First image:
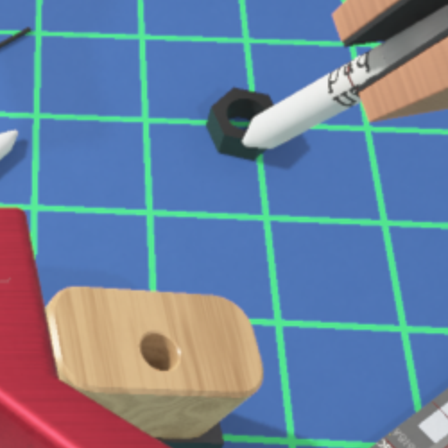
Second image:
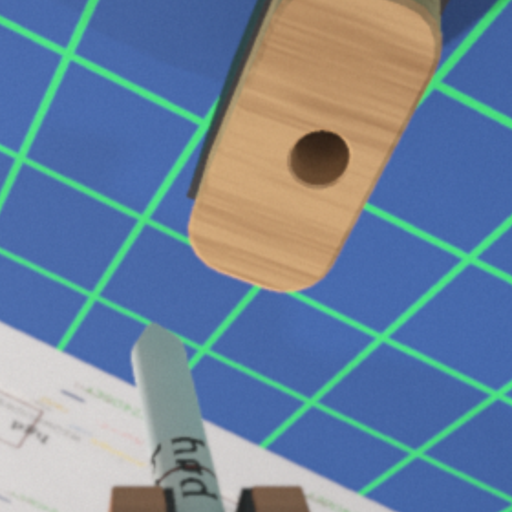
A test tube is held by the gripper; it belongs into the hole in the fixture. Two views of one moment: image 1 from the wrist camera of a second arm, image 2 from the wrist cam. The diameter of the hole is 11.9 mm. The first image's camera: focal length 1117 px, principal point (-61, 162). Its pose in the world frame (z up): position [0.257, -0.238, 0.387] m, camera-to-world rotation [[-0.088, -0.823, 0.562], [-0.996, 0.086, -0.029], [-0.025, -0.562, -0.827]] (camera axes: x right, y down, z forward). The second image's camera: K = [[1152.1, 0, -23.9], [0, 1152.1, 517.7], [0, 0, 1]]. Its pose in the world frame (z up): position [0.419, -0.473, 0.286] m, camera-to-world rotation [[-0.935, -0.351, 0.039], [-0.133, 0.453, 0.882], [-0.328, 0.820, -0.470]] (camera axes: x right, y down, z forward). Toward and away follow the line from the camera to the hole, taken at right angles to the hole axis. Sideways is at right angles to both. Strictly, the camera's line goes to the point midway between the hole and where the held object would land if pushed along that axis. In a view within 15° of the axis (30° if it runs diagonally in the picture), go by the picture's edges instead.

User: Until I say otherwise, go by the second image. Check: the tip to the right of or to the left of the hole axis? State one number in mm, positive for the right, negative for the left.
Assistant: -23
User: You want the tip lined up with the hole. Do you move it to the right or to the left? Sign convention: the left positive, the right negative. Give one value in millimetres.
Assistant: -23
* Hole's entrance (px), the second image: (319, 159)
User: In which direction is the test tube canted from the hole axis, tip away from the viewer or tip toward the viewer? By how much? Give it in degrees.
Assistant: Away, 1 degree
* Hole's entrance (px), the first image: (160, 351)
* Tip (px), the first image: (246, 142)
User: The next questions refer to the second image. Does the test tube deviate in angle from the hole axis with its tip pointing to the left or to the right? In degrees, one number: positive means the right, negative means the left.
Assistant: -16
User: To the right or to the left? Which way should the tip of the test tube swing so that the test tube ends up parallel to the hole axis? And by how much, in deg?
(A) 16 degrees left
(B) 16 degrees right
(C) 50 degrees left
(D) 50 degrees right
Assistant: B
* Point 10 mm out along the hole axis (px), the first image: (175, 335)
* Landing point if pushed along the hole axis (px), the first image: (126, 281)
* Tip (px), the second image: (152, 328)
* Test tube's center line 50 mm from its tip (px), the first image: (391, 61)
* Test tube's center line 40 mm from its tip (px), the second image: (185, 481)
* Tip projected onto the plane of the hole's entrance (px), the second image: (207, 150)
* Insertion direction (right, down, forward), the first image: [-0.28, 0.56, 0.78]
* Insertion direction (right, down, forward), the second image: [0.27, -0.64, 0.72]
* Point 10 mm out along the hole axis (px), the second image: (316, 180)
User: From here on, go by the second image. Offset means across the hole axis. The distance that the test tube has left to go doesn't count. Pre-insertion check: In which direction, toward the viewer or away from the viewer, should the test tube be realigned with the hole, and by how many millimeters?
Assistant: Toward the viewer, 2 mm
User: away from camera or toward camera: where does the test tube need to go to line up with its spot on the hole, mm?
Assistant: toward camera, 2 mm
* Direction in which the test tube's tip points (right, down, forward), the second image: [0.00, -0.66, 0.75]
